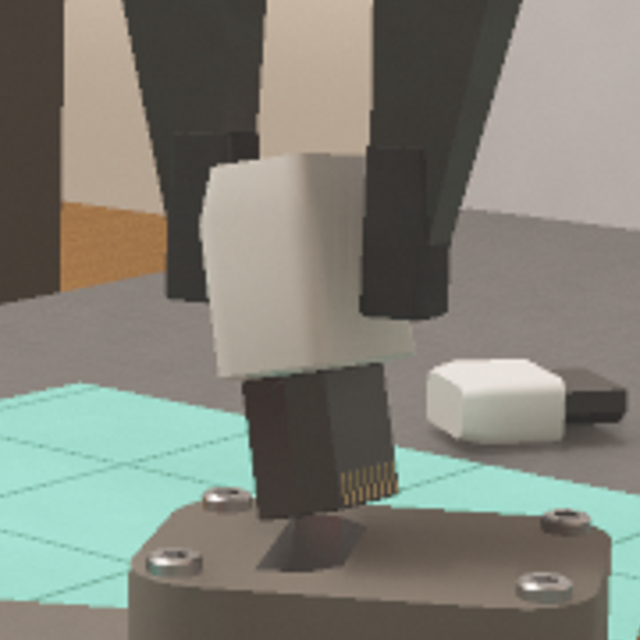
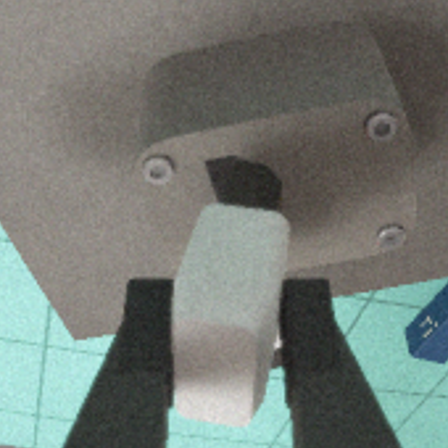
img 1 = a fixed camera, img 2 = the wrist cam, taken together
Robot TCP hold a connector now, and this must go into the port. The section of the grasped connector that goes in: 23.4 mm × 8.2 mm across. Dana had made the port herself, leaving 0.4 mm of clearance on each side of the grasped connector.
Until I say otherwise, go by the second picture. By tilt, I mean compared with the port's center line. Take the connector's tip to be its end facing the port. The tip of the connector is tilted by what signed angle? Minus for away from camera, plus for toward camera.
-8°
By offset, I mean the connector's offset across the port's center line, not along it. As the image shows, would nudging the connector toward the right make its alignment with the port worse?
Yes
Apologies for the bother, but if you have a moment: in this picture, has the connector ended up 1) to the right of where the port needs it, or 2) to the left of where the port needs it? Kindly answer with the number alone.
1
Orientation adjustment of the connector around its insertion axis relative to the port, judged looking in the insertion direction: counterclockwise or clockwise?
counterclockwise
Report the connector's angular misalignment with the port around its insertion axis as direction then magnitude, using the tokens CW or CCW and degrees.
CW 14
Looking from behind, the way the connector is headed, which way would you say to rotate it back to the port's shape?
Counterclockwise.
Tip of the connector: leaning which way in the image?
Right
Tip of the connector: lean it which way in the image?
Left
